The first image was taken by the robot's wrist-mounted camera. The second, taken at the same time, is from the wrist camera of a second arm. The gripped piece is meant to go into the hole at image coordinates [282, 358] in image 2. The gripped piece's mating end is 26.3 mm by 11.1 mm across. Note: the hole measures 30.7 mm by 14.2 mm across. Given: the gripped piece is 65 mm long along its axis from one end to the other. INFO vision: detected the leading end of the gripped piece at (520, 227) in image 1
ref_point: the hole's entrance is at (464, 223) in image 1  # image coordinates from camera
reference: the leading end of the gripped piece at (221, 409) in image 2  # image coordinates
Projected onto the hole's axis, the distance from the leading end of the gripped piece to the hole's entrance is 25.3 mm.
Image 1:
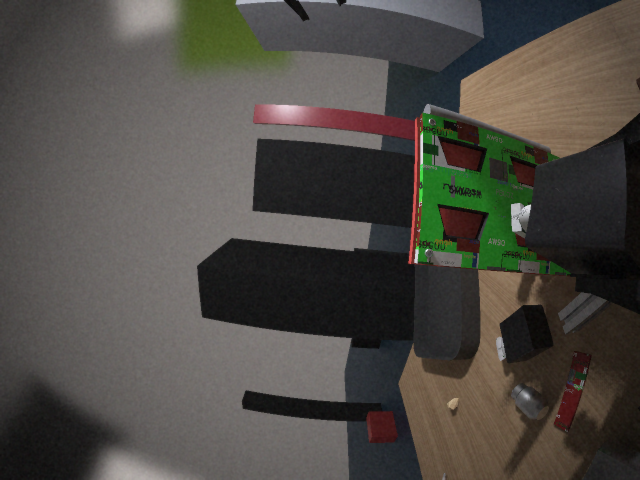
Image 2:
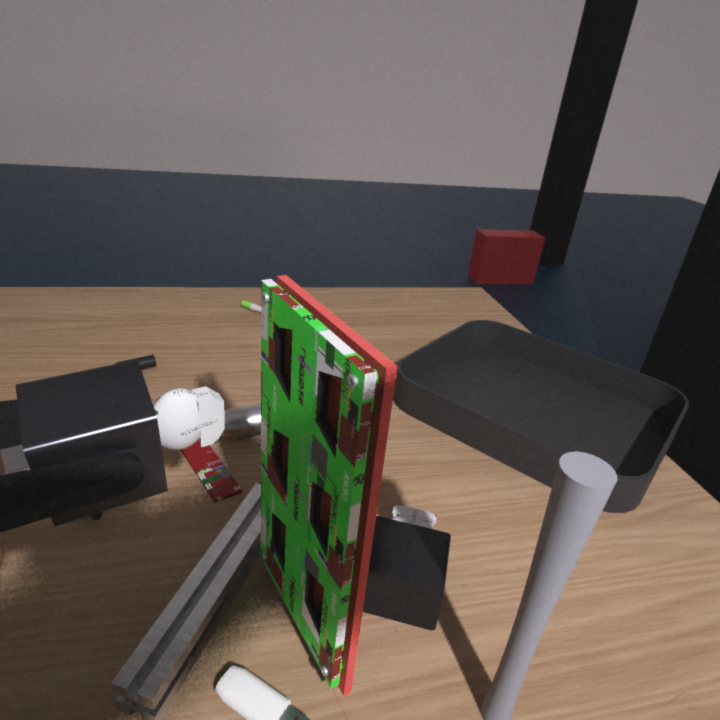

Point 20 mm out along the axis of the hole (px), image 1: (485, 219)
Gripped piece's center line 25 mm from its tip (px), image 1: (560, 225)
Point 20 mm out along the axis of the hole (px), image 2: (234, 368)
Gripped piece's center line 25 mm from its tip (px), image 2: (156, 425)
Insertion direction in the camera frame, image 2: [0.85, -0.18, 0.49]
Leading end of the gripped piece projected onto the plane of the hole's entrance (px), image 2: (280, 395)
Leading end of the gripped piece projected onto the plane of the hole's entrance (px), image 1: (491, 230)
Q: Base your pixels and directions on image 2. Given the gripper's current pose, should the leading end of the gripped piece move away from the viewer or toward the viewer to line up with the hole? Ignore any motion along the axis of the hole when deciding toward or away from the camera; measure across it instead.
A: Toward
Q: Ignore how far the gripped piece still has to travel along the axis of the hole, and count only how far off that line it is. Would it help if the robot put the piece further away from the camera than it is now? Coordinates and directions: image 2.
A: No
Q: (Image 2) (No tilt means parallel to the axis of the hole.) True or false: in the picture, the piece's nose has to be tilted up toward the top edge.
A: False
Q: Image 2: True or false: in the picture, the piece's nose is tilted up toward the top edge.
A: True
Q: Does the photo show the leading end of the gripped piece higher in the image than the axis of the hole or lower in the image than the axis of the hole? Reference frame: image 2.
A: Lower
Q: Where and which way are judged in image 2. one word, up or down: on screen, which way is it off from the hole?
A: down
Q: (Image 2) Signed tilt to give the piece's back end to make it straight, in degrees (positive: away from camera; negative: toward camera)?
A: -3°
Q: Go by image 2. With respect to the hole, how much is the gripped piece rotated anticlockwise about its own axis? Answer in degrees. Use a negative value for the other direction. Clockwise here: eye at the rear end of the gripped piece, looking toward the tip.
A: -13
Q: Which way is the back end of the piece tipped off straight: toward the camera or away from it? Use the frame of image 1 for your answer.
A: The back end is tipped away from the camera.
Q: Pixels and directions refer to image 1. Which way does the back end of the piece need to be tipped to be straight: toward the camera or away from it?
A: The back end needs to be tipped toward the camera.
